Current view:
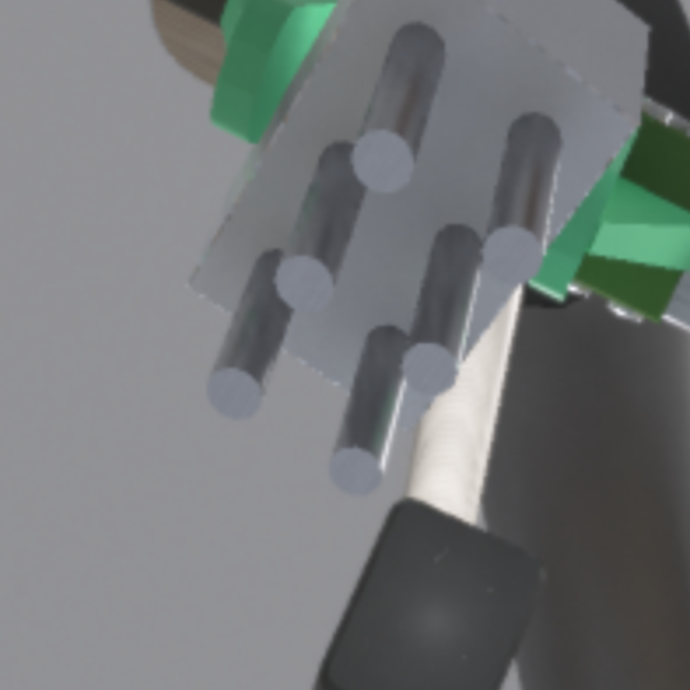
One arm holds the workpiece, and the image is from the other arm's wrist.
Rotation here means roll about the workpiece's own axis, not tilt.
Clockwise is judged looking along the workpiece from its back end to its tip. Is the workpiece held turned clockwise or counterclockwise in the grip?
Counterclockwise
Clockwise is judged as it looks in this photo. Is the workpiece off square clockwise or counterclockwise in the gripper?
Clockwise
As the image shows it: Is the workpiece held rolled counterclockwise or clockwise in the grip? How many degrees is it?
Clockwise, 13 degrees
